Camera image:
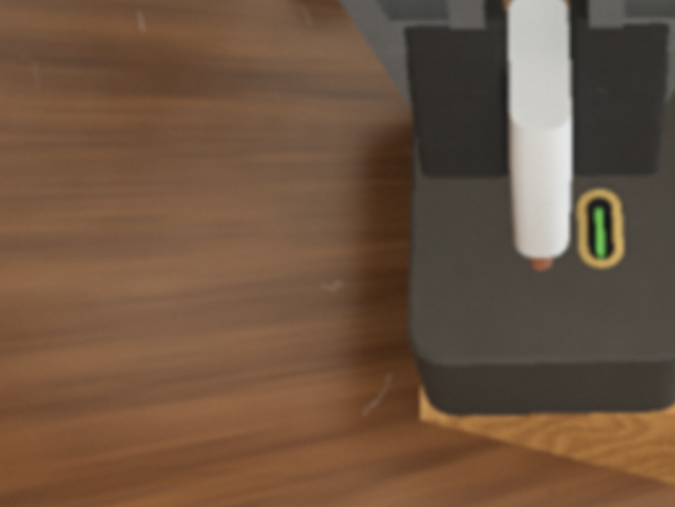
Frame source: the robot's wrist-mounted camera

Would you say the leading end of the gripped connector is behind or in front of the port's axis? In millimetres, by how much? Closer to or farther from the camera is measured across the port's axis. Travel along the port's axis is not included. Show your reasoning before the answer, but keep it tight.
Tip at (540, 238), port at (600, 228)
Gap along the axis ≈ 9.2 mm
Pushed straight in, it lands at (541, 287)
Its miss has a component of 60.5 px toward the viewer
Scale that way ≈ 7.16 px/mm
Offset = 60.5 / 7.16 = 8.4 mm
=> In front, 8.4 mm
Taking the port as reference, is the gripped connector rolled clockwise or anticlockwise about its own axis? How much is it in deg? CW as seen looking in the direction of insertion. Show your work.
Across its tip, its midline runs from (528, 238) to (551, 238)
Matched to the port, that would run from (528, 238) to (551, 238)
So it's rolled about 0°
=> 0°
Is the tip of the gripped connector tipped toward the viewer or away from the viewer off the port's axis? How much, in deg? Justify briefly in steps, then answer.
Tip at (540, 238)
20 mm back along its center line: (539, 100)
If it were straight, that would be at (535, 95)
The difference has a component of 5.3 px toward the viewer
At about 9.03 px/mm, that's 5.3 / 9.03 = 0.6 mm
Its tail end leans asin(0.6 / 20) = 2° that way, so its tip points away from the viewer
=> Away, 2°
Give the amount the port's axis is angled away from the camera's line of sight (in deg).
38°
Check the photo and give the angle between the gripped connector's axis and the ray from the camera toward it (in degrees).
35°
